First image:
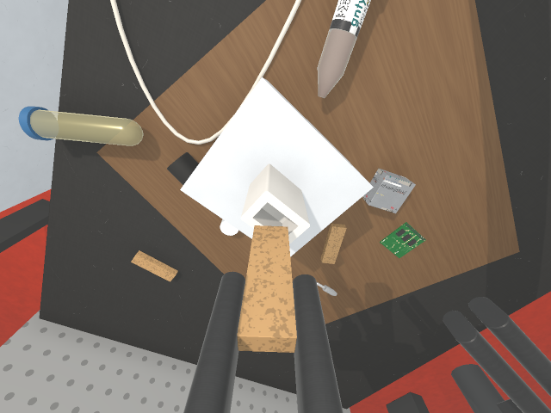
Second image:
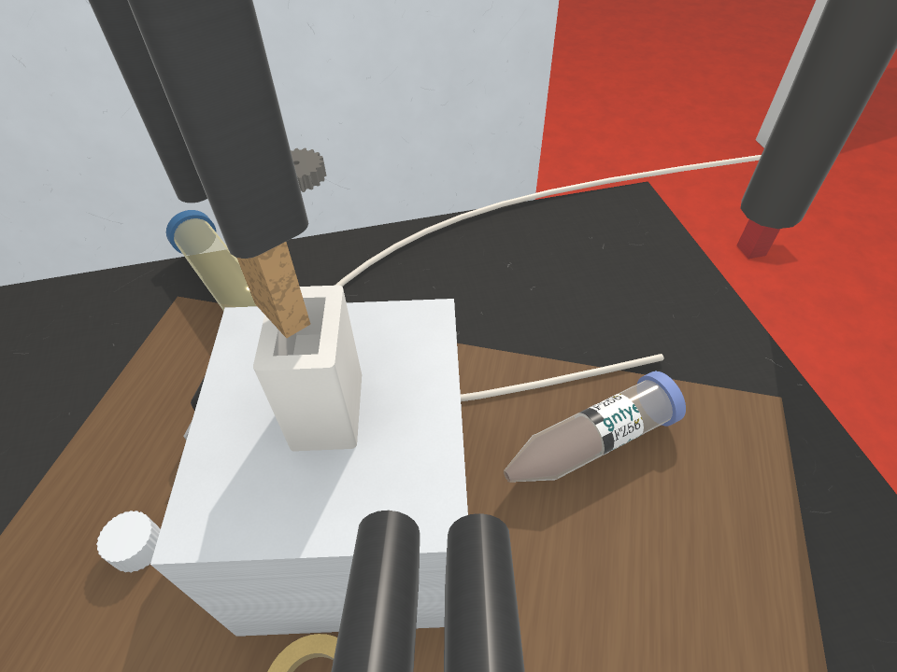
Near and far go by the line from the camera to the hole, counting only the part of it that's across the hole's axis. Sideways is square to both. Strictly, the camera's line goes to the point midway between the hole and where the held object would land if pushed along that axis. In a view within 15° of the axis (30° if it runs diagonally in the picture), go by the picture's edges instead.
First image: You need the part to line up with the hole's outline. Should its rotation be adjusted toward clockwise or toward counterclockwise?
It should be adjusted toward clockwise.
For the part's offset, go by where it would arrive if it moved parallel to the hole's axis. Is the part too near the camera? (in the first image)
No
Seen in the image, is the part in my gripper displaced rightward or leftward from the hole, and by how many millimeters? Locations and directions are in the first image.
Leftward, 3 mm
